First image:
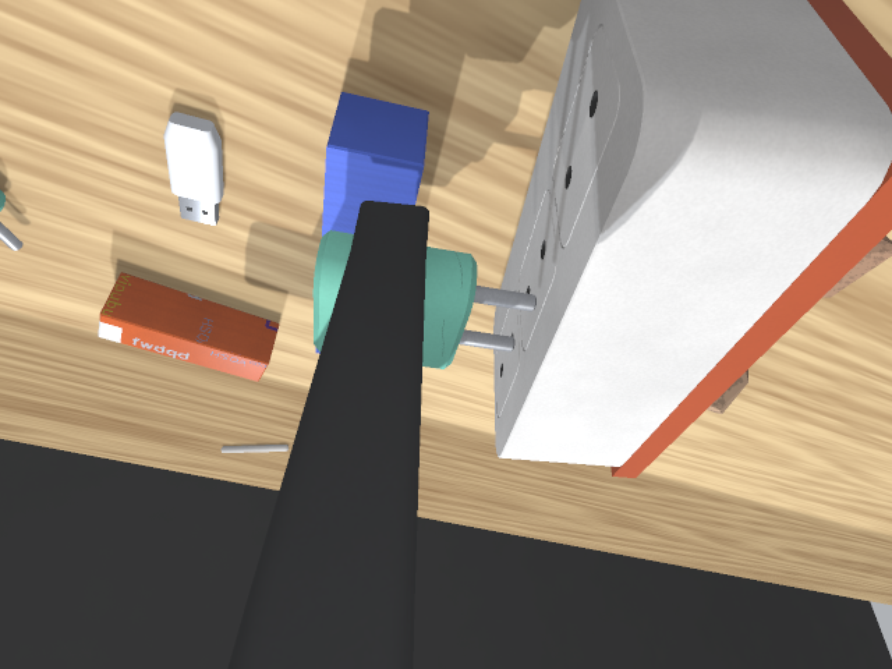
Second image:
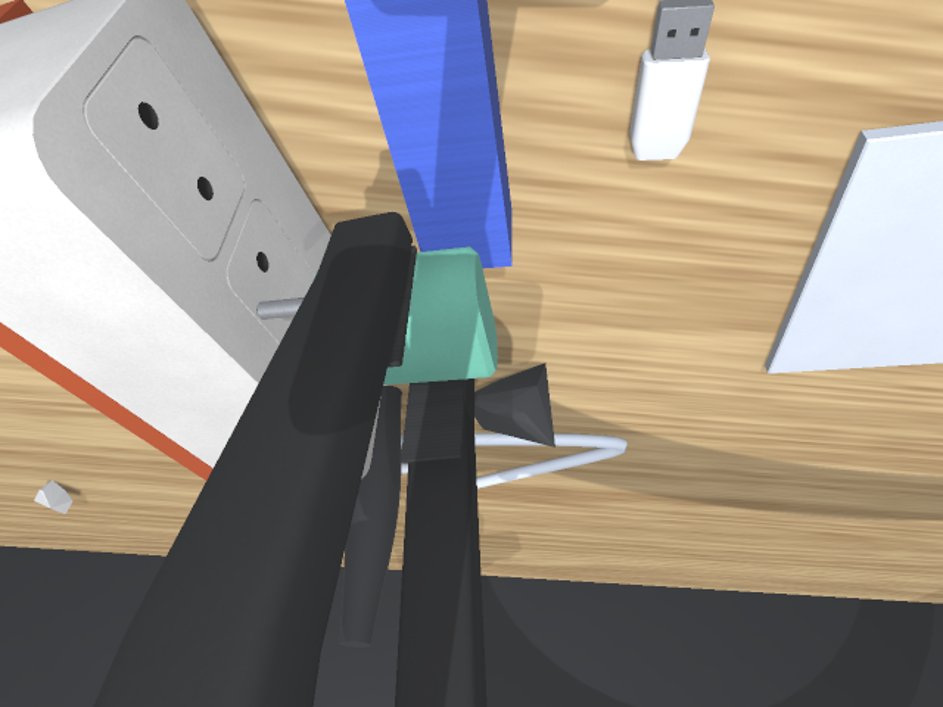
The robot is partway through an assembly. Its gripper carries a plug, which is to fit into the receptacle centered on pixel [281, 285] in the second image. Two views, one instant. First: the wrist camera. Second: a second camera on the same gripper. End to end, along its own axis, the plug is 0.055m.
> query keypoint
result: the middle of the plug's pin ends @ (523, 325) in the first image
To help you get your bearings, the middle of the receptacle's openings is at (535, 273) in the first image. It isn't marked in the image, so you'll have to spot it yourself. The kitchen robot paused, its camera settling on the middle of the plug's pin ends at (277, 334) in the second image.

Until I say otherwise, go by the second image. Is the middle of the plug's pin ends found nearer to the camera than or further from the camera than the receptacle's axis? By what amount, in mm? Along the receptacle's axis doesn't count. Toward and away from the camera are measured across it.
nearer, 13.6 mm

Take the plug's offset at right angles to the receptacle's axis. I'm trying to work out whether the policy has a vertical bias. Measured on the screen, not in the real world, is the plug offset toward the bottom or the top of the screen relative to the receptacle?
Bottom

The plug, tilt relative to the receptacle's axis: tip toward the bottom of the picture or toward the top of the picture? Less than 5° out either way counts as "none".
none

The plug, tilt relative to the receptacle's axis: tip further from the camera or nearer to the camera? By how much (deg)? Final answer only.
nearer, 4°

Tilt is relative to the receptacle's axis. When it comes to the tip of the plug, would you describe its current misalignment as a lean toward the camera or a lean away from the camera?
Toward
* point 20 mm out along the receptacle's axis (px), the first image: (466, 266)
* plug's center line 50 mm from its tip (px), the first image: (336, 296)
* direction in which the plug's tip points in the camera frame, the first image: [0.98, 0.15, 0.13]
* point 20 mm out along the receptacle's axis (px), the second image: (347, 274)
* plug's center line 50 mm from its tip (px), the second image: (469, 316)
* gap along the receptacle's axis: 4.1 mm
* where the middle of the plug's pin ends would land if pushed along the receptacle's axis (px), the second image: (263, 336)
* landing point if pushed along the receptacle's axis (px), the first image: (538, 326)

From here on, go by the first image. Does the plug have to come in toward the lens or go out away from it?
out

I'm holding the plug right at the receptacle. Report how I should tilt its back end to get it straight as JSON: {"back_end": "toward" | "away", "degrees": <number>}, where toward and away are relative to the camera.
{"back_end": "away", "degrees": 4}
